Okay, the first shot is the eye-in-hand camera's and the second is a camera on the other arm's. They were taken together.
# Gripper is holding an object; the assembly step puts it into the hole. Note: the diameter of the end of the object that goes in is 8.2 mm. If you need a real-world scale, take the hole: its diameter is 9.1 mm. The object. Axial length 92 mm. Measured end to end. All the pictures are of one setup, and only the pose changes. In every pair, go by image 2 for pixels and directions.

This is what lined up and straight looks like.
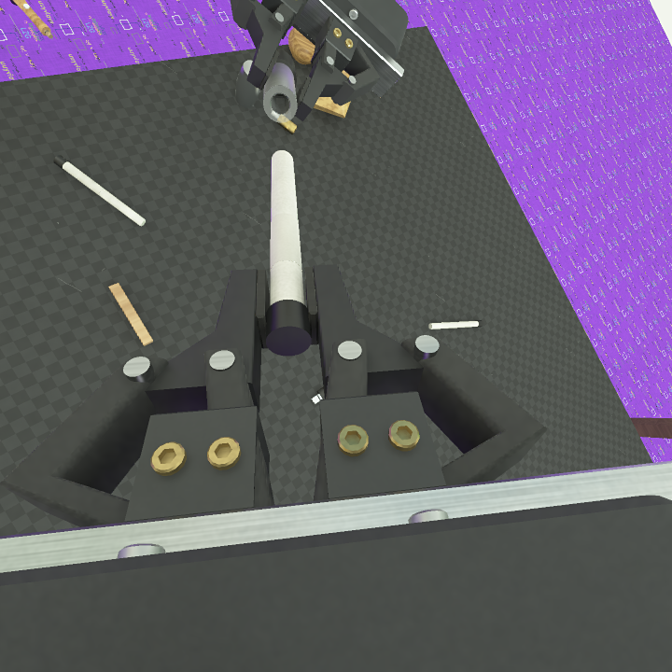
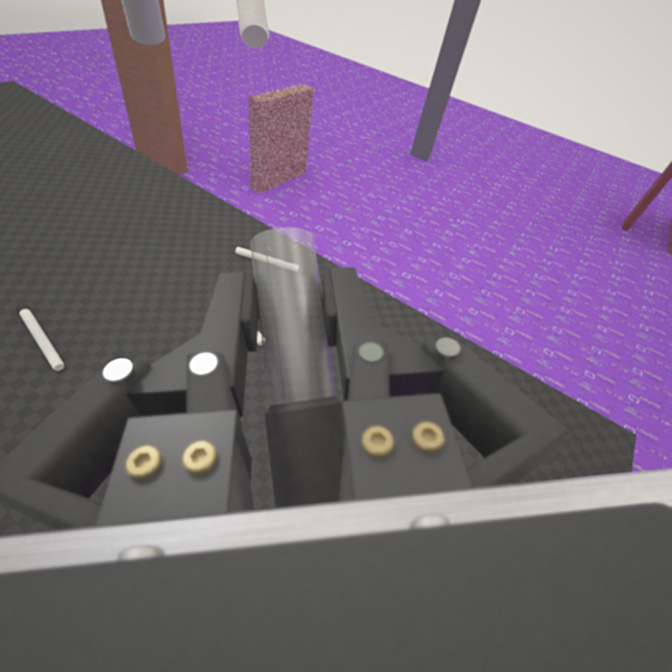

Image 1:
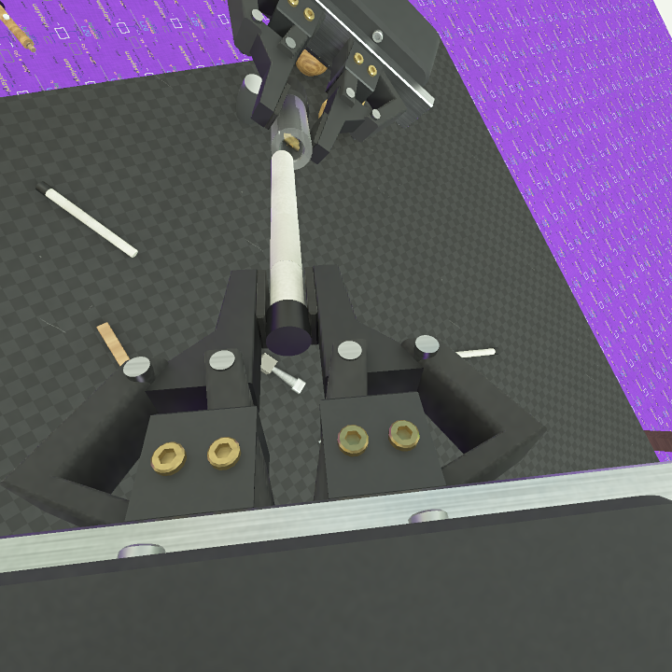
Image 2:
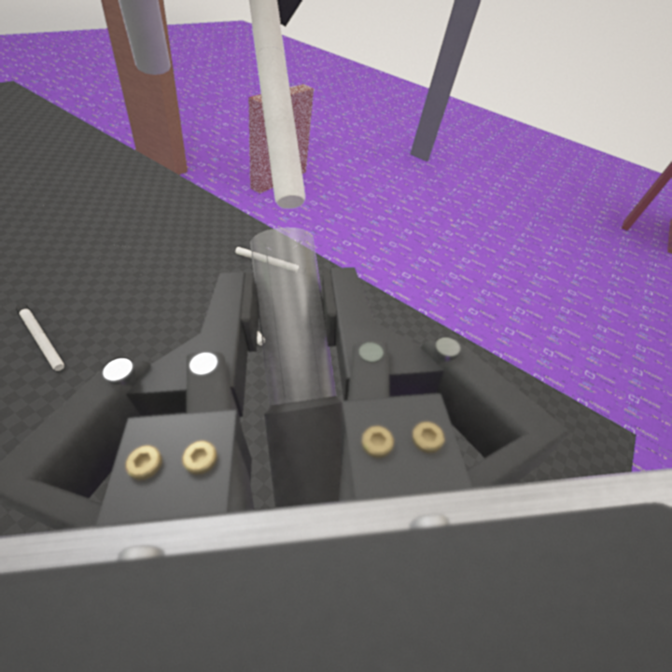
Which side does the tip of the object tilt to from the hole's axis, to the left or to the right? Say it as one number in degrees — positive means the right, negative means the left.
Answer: 0

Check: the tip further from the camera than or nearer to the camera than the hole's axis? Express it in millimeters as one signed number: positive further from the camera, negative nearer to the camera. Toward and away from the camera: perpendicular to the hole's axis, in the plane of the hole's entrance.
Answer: 2

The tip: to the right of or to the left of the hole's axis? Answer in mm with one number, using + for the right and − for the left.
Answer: 4

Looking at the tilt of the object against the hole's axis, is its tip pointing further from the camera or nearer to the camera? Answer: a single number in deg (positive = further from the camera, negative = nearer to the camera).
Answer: 0
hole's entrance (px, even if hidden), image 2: x=282, y=241
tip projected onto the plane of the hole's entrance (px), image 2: x=296, y=242
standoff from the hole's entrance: 12 mm

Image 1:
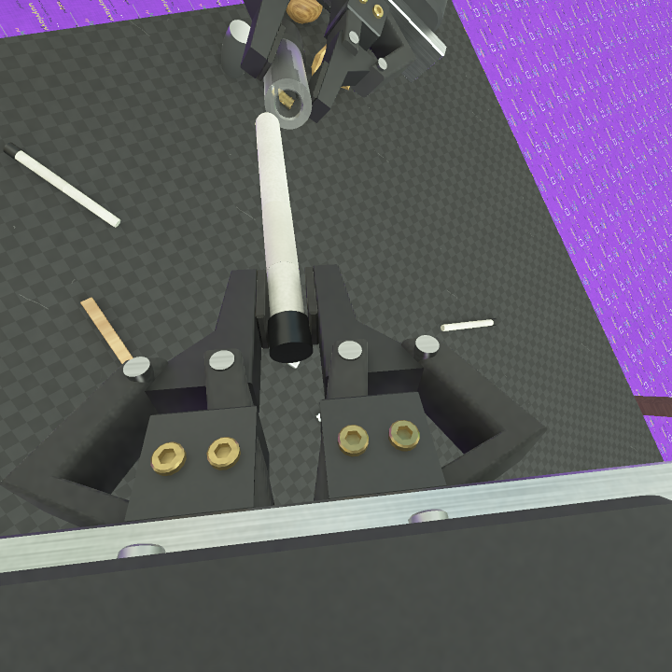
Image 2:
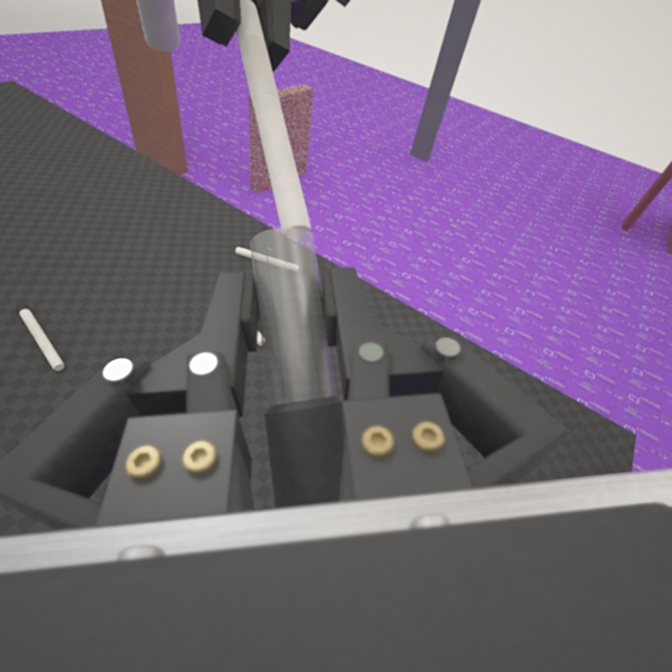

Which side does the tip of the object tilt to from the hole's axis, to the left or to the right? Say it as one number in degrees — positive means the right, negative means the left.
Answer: 5

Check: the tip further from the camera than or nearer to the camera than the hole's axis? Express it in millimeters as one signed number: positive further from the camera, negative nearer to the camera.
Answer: 7

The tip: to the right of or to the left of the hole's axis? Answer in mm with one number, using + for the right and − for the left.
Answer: 4

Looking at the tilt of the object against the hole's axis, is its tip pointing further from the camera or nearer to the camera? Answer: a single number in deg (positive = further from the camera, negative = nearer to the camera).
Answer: -4
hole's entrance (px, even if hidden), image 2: x=282, y=241
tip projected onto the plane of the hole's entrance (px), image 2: x=299, y=250
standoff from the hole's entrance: 5 mm

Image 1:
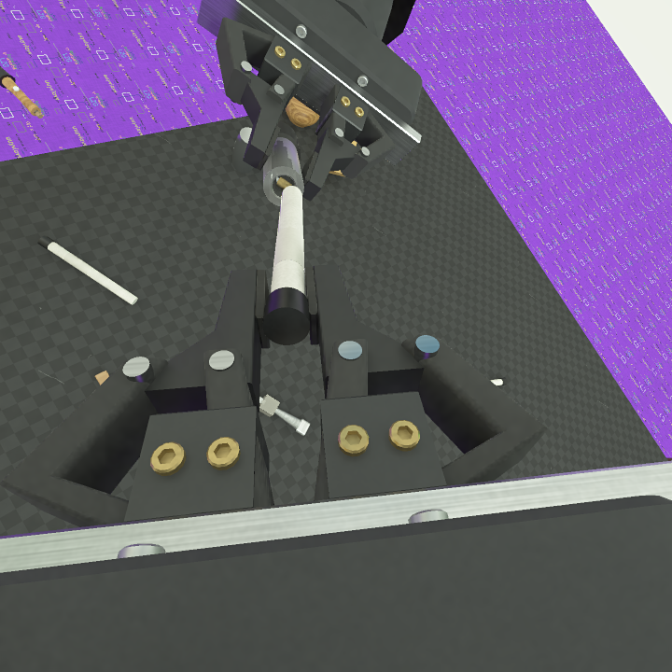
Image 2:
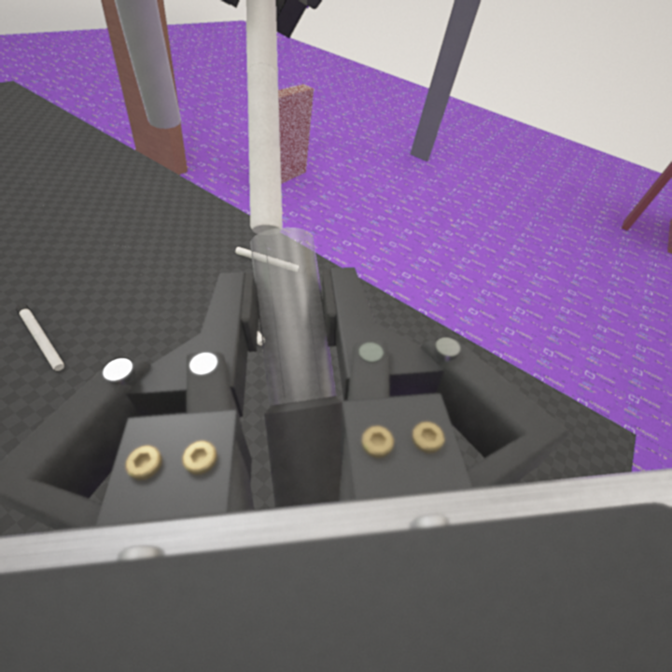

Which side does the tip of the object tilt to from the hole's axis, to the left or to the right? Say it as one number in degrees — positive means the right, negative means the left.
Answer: -5

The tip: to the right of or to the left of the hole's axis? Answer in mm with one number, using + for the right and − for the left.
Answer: -4

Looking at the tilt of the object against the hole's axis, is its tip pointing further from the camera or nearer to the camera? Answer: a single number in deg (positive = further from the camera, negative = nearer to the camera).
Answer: 3
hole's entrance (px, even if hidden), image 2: x=282, y=241
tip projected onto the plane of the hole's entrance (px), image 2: x=268, y=243
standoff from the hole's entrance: 4 mm

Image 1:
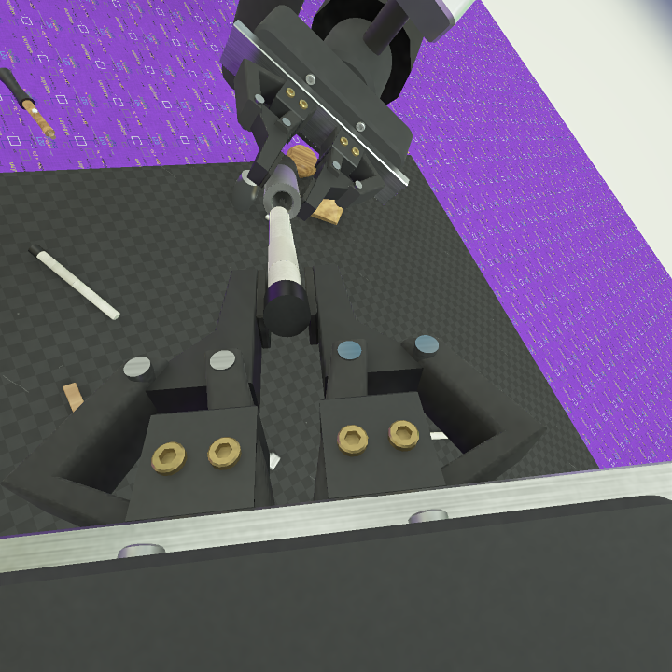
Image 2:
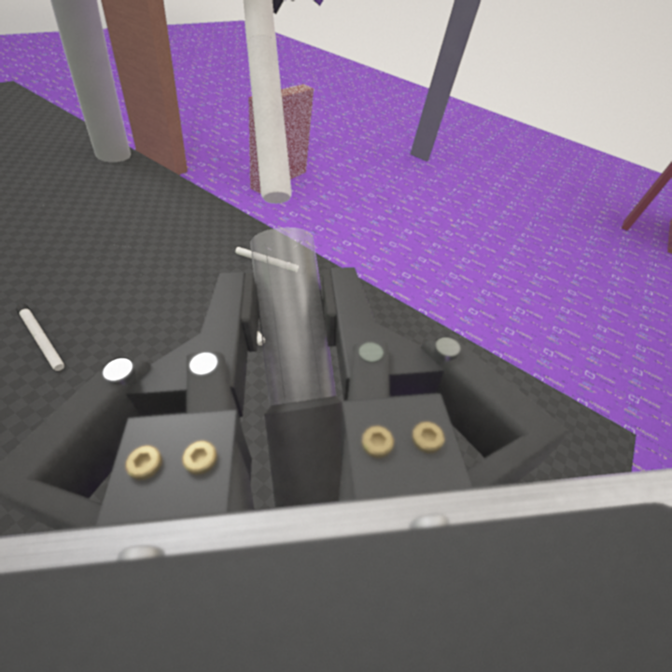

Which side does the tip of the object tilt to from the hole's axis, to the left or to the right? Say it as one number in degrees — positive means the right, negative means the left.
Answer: -2

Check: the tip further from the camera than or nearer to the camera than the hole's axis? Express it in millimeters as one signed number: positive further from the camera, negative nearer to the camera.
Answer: 2

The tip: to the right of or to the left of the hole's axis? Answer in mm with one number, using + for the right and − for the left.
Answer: 0

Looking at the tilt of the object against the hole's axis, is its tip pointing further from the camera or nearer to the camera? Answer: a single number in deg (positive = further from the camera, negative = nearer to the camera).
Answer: 4
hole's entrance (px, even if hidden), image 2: x=282, y=241
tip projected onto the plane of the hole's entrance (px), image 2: x=283, y=245
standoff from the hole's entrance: 14 mm
